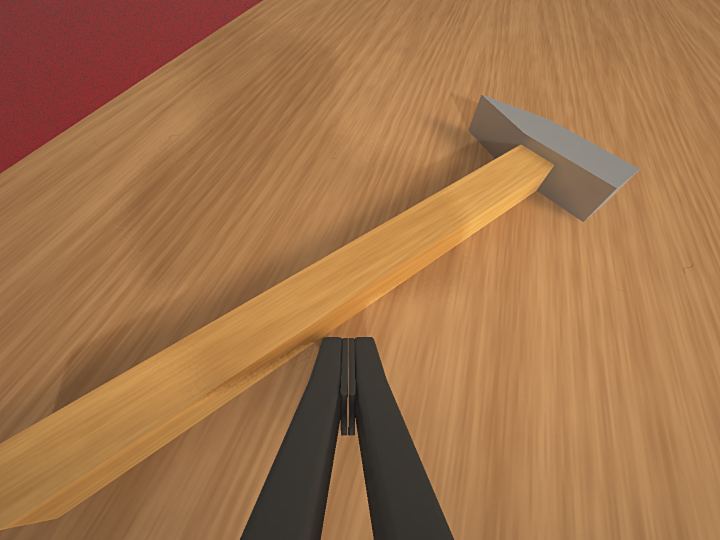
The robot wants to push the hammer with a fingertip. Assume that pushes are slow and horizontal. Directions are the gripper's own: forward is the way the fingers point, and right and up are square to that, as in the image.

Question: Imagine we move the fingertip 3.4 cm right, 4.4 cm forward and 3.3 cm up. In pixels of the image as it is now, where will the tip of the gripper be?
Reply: (425, 231)

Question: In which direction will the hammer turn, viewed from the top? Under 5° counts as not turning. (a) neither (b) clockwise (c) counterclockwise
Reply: b
